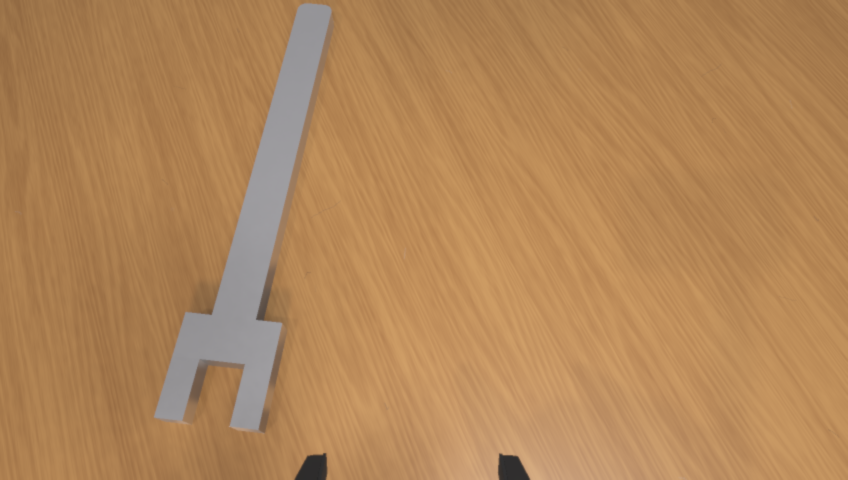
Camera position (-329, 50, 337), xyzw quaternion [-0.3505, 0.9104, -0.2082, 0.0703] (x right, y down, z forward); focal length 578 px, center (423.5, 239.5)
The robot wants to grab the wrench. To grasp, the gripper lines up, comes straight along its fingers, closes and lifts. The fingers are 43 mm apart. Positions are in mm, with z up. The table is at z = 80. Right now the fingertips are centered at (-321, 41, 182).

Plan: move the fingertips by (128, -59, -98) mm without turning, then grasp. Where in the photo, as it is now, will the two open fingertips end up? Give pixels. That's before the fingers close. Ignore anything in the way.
(259, 202) and (345, 202)

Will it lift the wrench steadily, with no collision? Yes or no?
No

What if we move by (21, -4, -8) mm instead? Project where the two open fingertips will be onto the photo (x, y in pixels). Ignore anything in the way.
(289, 397) and (445, 398)

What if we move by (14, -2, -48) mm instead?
(321, 441) and (450, 441)

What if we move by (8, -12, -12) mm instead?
(342, 412) and (495, 412)

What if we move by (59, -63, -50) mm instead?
(355, 238) and (464, 239)
